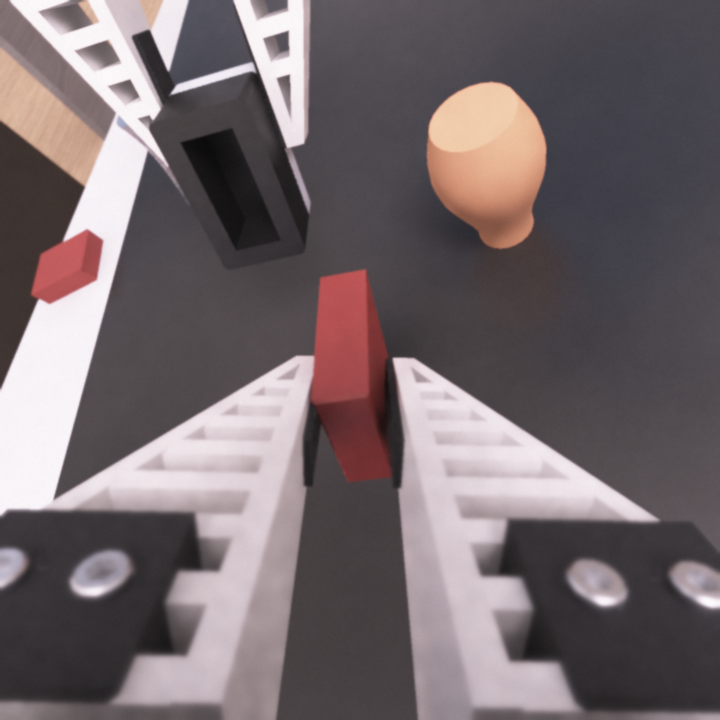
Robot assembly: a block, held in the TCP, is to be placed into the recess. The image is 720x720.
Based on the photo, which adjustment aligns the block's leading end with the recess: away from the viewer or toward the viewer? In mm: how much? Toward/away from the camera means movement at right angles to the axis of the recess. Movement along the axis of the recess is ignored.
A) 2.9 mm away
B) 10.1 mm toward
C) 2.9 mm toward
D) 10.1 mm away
B
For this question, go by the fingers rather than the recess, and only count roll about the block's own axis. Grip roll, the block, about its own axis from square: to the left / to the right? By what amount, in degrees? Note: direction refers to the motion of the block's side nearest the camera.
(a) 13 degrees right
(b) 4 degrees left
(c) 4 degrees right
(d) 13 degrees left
d
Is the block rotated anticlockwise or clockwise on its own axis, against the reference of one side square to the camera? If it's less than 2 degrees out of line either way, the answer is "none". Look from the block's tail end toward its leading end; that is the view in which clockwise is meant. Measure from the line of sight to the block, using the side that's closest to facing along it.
Anticlockwise
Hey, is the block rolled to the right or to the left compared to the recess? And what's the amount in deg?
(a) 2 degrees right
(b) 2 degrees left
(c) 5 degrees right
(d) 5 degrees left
a
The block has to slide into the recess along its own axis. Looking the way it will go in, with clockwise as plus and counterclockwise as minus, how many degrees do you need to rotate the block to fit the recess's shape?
-2°
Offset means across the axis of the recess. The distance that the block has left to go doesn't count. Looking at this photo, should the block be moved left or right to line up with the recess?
It should be moved left.
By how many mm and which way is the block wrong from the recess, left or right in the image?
32.4 mm right
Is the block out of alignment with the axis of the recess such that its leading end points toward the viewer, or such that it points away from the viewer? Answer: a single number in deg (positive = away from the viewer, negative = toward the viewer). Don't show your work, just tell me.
0
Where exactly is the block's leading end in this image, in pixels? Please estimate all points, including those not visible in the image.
[356, 318]
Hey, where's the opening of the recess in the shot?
[234, 195]
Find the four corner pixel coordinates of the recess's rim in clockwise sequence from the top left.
[180, 142], [232, 127], [280, 240], [236, 250]
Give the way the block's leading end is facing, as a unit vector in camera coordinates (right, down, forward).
[-0.01, -0.73, 0.69]
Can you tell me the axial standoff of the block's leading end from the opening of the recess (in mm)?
26.5 mm
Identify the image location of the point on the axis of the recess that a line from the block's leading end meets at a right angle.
[213, 259]
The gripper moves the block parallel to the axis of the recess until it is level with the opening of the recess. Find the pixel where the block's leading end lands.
[356, 252]
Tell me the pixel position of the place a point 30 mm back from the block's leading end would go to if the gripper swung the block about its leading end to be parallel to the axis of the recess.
[357, 424]
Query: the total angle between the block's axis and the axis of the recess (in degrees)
0 degrees
